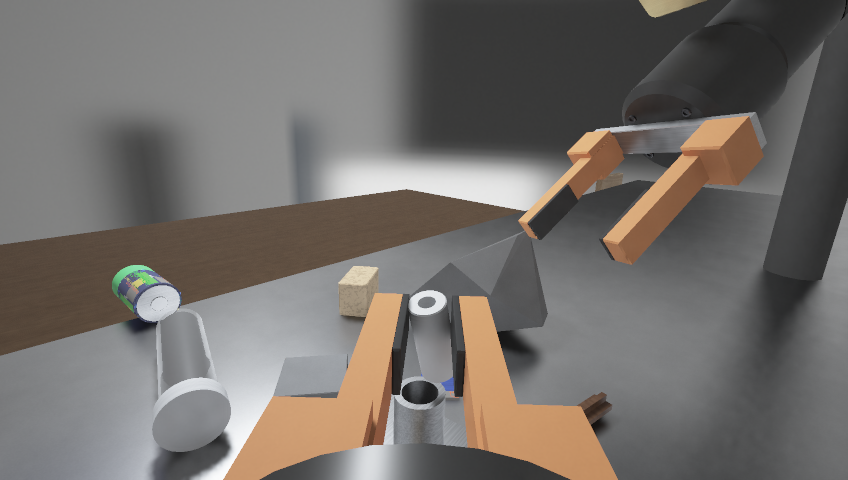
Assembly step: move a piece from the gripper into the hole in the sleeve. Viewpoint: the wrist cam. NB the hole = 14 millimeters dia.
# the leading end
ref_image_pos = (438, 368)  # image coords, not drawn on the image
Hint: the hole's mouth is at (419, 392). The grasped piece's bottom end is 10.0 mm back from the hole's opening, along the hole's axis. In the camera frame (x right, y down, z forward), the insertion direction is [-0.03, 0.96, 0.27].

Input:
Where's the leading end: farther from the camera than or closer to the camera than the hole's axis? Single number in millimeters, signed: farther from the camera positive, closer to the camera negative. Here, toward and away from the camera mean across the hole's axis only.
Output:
0.8
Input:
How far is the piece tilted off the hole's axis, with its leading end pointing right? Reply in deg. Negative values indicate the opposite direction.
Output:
9
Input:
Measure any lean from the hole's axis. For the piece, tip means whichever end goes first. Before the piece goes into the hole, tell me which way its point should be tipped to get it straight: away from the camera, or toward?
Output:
Toward
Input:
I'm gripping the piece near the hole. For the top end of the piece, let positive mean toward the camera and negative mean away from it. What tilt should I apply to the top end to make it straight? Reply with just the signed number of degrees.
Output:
-14
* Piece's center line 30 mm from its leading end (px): (427, 305)
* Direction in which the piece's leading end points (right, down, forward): [0.13, 0.86, 0.49]
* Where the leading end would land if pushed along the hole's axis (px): (437, 391)
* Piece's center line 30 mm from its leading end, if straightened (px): (442, 293)
